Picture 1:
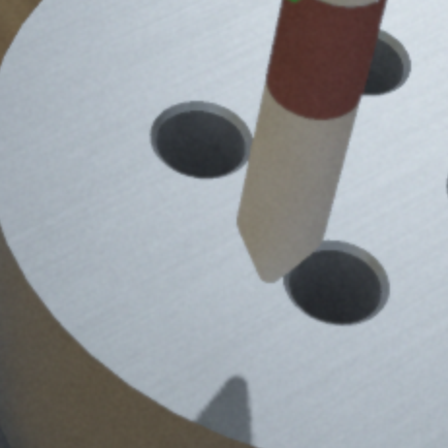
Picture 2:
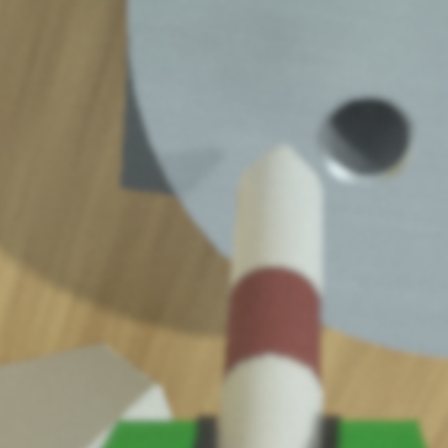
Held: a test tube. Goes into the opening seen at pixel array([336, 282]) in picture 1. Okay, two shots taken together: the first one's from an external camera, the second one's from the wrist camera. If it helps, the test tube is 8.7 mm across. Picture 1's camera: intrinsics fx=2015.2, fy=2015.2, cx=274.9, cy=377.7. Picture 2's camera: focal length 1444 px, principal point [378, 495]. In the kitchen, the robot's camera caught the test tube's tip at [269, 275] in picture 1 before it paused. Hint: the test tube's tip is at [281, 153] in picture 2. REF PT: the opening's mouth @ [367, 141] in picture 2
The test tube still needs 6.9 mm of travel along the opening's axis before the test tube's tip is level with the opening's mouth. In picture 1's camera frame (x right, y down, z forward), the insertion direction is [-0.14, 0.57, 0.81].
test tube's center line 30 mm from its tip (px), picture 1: [319, 63]
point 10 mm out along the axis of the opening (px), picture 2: [368, 188]
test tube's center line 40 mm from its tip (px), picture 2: [271, 388]
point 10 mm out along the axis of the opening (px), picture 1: [353, 221]
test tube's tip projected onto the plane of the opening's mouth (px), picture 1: [259, 316]
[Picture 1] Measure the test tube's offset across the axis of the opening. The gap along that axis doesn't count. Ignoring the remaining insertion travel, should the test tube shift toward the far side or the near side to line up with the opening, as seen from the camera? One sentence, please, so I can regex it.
It should shift toward the far side.
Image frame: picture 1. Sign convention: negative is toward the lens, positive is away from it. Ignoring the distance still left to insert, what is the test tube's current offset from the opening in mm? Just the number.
-6.8
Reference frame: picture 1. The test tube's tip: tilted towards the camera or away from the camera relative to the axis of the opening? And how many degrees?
towards, 1°
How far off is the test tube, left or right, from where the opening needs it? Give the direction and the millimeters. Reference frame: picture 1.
6.9 mm left
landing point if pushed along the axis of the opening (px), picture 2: [283, 121]
